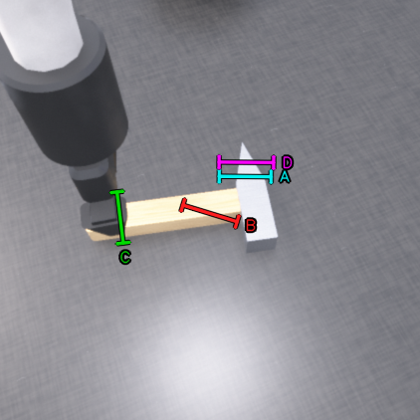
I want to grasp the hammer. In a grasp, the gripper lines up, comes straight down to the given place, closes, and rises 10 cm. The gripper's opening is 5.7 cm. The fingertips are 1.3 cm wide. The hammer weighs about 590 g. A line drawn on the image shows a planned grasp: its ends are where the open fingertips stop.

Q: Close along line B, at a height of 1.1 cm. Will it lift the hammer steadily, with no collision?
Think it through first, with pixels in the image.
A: Open fingertips: (182, 205) and (237, 221)
Way in: a finger hits the hammer at (240, 208).
Answer: No.
